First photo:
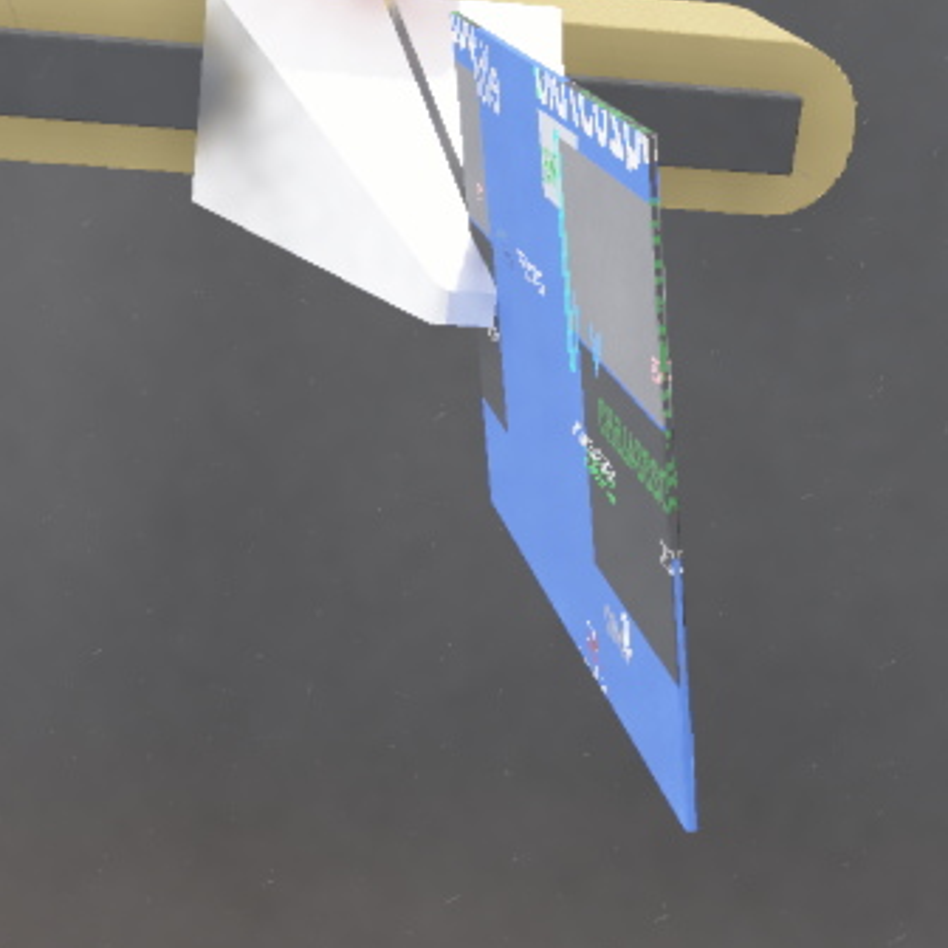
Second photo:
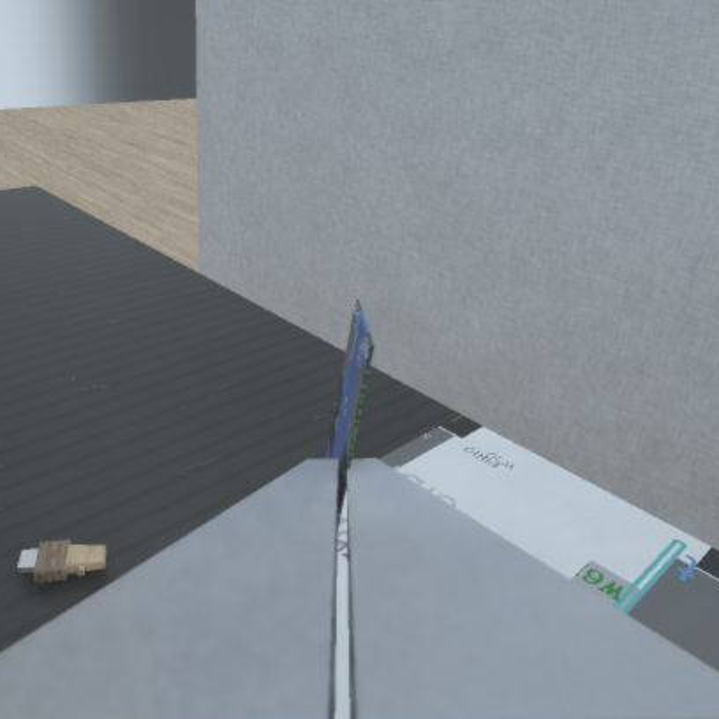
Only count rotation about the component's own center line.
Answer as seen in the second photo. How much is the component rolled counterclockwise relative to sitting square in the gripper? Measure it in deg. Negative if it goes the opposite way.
-11

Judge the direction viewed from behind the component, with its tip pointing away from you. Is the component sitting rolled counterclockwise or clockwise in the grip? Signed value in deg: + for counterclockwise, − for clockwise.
-11

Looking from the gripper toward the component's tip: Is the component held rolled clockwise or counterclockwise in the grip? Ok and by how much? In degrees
11° clockwise

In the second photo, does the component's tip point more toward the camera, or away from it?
Away
